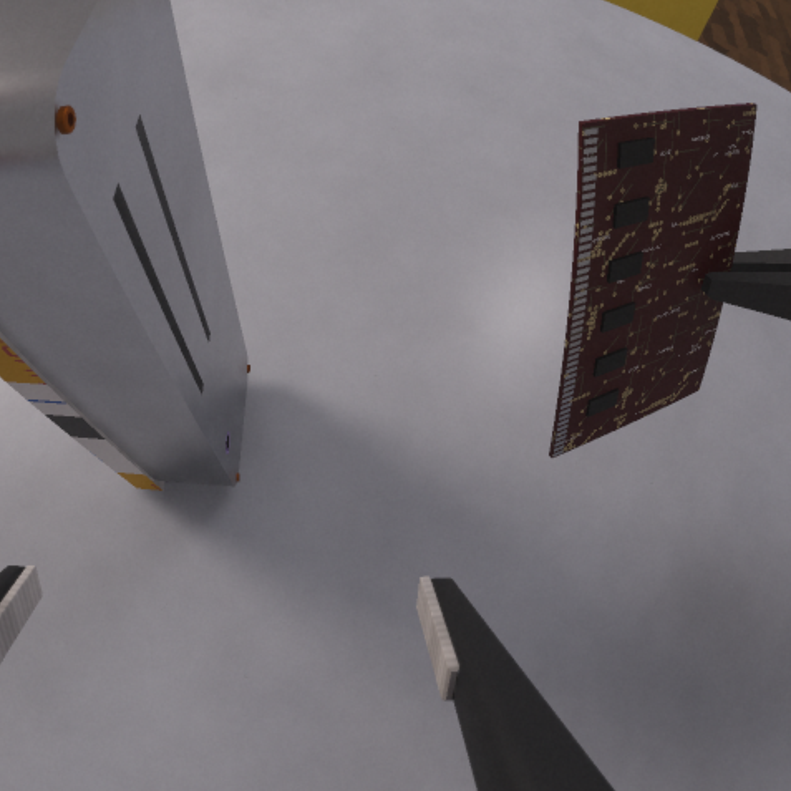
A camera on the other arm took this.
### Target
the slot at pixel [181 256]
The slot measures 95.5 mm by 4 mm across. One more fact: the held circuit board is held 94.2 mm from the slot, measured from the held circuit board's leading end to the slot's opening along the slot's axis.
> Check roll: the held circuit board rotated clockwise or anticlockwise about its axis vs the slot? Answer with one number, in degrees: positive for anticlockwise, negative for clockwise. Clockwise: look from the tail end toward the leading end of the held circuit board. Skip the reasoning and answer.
-30
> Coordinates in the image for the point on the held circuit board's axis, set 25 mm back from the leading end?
(644, 293)
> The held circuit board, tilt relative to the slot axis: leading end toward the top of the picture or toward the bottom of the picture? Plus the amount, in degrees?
18 degrees down
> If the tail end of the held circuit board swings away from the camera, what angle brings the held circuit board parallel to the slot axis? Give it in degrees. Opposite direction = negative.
-12
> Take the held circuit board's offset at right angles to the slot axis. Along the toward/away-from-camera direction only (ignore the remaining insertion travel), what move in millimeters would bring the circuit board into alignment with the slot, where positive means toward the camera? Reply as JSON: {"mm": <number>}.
{"mm": -19}
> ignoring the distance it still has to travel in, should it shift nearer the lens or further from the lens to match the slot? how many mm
further from the lens, 19 mm
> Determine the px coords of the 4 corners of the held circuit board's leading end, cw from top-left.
(577, 132), (582, 134), (552, 453), (549, 449)
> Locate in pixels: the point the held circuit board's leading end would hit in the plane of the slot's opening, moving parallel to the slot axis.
(160, 298)
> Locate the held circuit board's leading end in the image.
(568, 319)
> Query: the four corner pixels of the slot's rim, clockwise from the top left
(140, 114), (210, 332), (208, 343), (135, 128)
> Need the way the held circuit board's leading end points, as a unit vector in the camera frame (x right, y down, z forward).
[-0.95, 0.30, -0.12]
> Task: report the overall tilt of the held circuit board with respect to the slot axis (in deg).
22
